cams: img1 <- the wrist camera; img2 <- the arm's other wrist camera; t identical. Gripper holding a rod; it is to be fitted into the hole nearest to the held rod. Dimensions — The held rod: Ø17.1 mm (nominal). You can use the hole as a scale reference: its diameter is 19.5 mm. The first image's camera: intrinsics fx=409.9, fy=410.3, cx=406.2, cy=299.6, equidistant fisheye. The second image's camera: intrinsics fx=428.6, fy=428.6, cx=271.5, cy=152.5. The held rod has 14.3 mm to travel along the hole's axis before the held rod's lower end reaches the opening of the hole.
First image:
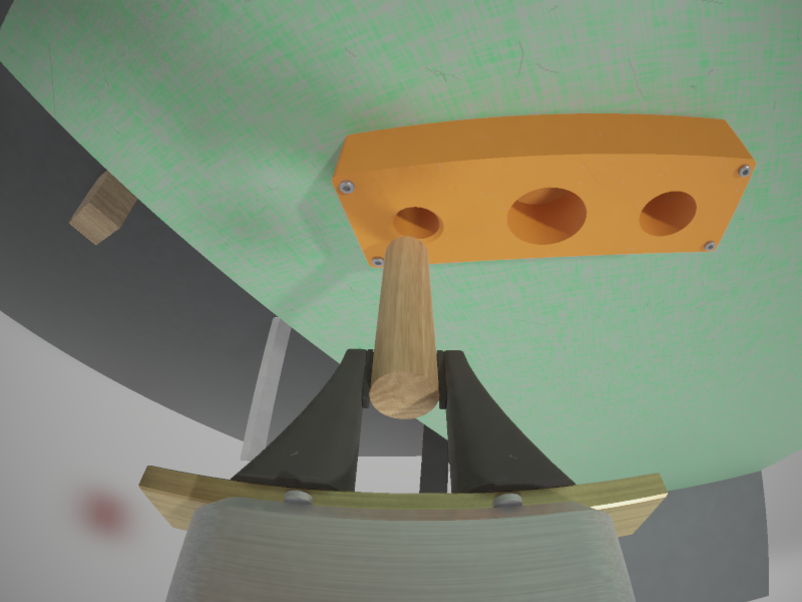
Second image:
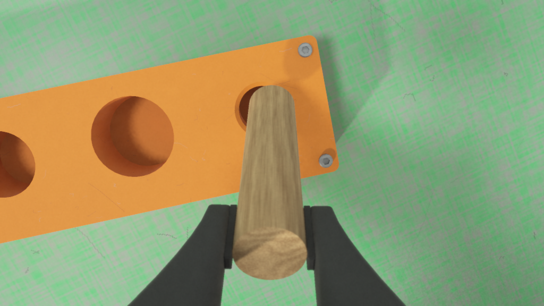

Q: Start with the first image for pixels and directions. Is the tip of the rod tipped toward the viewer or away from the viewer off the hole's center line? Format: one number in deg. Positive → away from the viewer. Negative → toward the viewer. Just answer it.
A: 24.4
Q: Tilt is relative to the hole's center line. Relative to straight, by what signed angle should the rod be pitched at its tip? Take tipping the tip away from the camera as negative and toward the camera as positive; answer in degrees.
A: +24.4°
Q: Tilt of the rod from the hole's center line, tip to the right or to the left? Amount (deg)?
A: 2.4° left
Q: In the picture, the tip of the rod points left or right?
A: left
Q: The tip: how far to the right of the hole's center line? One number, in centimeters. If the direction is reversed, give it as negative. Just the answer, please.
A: -0.27
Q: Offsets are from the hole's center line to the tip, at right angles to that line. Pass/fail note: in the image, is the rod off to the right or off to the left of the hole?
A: Off to the left
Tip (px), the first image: (406, 256)
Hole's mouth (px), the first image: (416, 226)
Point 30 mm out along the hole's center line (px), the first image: (410, 286)
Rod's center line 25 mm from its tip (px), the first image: (406, 289)
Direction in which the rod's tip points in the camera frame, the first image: [0.01, -0.54, 0.84]
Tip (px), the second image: (271, 106)
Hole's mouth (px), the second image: (262, 109)
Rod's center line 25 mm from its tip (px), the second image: (271, 140)
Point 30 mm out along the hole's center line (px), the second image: (266, 114)
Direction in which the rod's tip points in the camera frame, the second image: [0.01, -0.54, 0.84]
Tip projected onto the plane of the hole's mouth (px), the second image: (269, 104)
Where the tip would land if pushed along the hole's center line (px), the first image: (409, 229)
